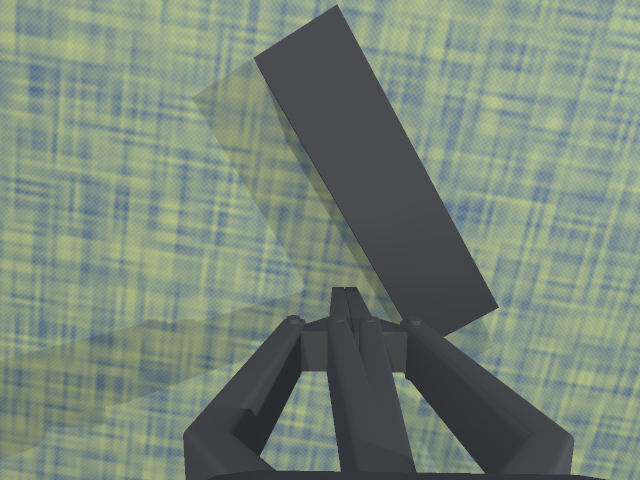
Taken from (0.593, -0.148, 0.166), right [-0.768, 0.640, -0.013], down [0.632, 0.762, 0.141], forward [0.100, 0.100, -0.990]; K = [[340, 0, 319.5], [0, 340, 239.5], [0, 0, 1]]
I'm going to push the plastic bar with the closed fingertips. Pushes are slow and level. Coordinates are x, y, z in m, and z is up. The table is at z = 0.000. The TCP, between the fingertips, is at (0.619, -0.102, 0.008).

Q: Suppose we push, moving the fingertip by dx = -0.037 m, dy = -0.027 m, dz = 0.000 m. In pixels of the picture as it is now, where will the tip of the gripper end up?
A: (369, 208)

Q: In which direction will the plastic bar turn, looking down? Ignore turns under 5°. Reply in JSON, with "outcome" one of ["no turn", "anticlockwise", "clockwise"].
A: {"outcome": "anticlockwise"}

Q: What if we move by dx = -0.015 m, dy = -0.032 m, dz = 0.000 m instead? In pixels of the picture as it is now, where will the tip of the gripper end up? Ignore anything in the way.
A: (327, 230)

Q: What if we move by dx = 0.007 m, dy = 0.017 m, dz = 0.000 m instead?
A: (355, 336)

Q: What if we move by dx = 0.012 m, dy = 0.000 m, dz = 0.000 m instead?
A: (325, 316)
